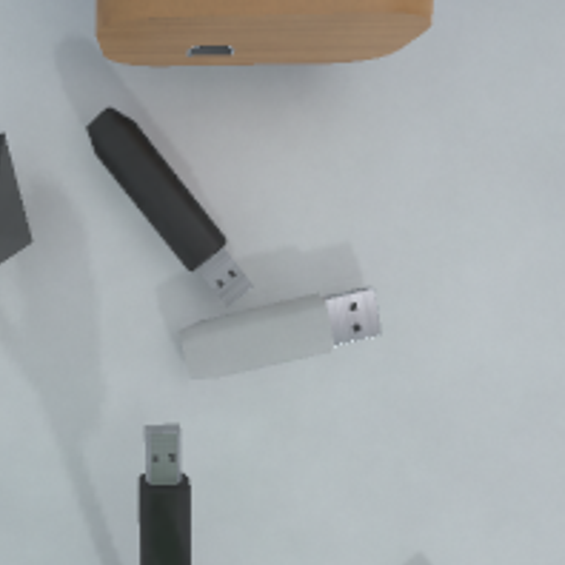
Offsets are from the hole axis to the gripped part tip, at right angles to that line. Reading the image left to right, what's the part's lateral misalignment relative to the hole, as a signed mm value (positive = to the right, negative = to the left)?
-9 mm
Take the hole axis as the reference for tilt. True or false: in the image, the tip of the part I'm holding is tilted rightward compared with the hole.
False
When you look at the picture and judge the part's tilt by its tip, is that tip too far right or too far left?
The tip is too far left.
